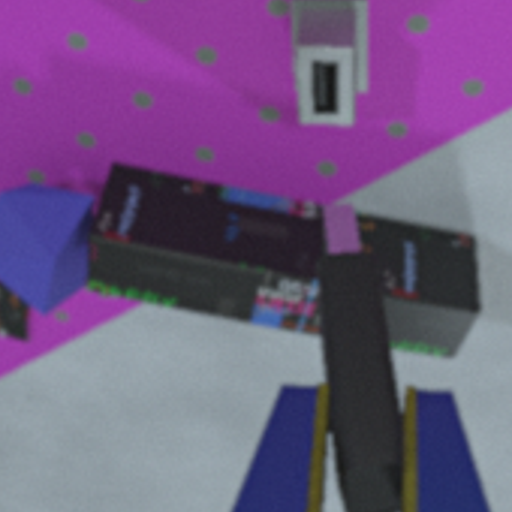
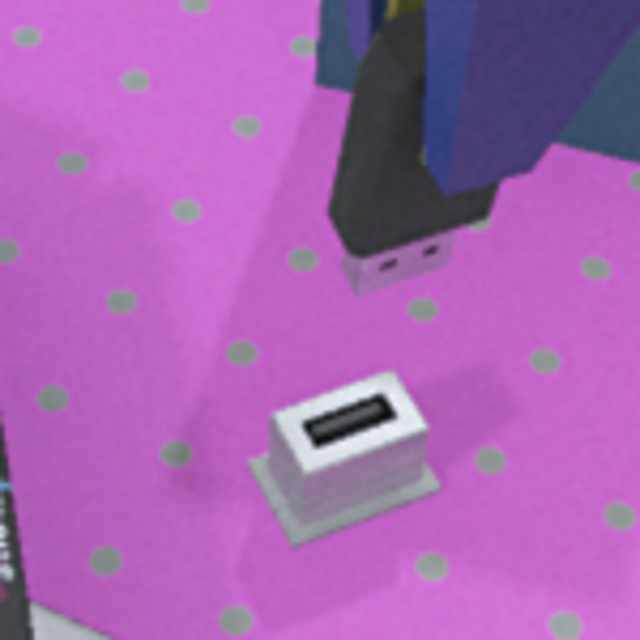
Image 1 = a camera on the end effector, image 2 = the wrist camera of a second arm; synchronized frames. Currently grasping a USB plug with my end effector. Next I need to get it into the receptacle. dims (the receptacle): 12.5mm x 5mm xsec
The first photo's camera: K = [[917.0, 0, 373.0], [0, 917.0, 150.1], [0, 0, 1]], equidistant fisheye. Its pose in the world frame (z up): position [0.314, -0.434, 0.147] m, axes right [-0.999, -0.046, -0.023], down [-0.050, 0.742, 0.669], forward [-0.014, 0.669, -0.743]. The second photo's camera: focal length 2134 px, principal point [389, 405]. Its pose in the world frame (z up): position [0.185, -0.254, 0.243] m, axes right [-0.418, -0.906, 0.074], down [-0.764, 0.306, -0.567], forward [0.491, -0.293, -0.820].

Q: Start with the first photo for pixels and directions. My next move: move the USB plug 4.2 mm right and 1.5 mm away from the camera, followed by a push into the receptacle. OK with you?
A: No. That move goes the wrong way. Tilt the USB plug's back end 8° left, pivoting on its tip. Move the USB plug 4.2 mm left and 1.5 mm away from the camera. Then guide it straight in.
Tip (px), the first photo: [338, 230]
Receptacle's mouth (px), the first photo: [325, 88]
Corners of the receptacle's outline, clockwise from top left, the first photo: [310, 60], [338, 61], [339, 114], [313, 114]
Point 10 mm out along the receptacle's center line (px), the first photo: [321, 123]
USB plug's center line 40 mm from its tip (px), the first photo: [369, 459]
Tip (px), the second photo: [394, 267]
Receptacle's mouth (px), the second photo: [349, 420]
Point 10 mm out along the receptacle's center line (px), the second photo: [354, 376]
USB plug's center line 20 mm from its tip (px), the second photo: [420, 172]
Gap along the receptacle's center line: 36.6 mm
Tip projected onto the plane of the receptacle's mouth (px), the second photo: [372, 442]
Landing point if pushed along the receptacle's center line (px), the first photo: [348, 83]
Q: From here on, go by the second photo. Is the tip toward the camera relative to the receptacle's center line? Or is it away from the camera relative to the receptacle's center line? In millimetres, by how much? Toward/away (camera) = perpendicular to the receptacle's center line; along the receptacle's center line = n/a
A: Toward, 3.0 mm
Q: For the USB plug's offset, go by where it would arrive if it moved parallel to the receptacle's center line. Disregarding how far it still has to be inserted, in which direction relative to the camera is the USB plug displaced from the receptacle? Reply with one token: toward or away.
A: toward
